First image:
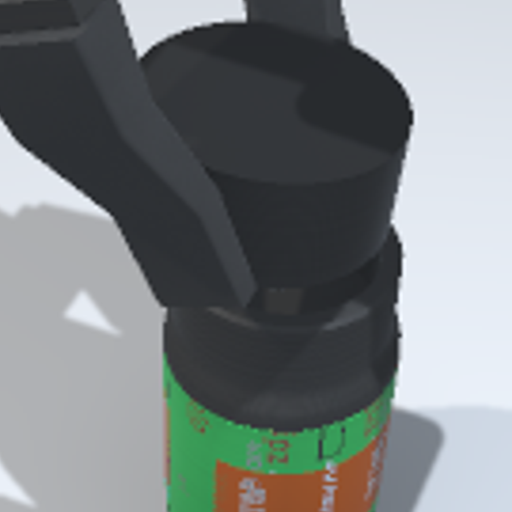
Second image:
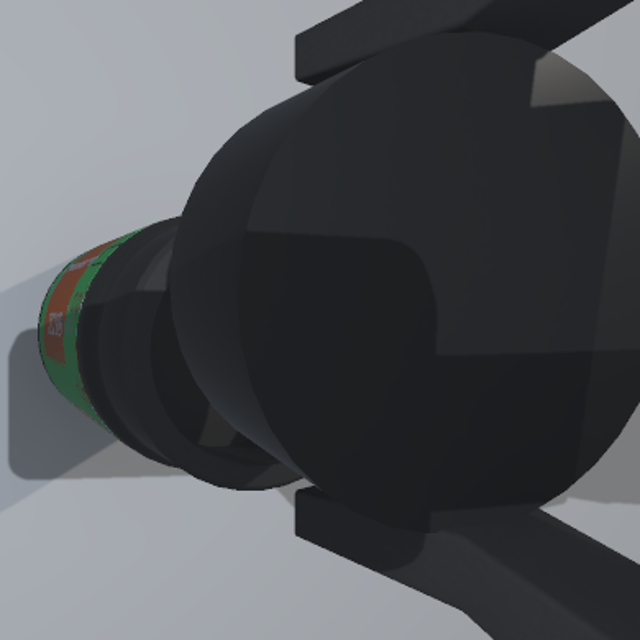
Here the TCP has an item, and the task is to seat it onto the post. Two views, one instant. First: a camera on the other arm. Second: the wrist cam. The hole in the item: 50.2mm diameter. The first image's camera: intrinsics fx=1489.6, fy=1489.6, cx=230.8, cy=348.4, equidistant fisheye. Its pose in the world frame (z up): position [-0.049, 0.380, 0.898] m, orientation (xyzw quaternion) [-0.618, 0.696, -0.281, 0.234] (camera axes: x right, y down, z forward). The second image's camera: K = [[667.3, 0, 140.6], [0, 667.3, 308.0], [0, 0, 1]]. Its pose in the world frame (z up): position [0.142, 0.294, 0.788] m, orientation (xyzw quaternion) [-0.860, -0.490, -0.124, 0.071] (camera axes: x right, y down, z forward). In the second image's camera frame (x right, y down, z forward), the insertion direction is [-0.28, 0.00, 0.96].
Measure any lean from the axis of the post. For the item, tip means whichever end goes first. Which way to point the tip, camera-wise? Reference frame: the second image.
Toward the camera.
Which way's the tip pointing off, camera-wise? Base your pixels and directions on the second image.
Away from the camera.
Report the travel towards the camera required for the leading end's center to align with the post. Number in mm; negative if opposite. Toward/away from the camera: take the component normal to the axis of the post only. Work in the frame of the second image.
3.0
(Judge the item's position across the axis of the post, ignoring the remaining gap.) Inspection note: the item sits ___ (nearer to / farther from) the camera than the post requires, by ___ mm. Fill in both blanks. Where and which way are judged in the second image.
Farther from, 3.0 mm
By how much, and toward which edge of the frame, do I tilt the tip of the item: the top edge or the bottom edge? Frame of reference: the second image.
5° toward the bottom edge
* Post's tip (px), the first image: x=288, y=246
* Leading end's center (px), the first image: x=256, y=199
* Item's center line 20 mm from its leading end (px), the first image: x=268, y=116
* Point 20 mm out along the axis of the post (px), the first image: x=292, y=173
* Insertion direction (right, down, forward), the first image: [-0.02, 0.68, 0.73]
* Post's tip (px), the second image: x=262, y=349
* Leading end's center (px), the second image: x=349, y=280
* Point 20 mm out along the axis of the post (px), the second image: x=327, y=357
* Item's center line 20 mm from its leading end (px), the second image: x=444, y=288
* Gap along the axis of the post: 20.3 mm
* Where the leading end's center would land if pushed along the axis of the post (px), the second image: x=280, y=285
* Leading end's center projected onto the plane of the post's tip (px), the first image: x=253, y=274
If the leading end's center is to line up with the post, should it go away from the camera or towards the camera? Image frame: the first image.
Away
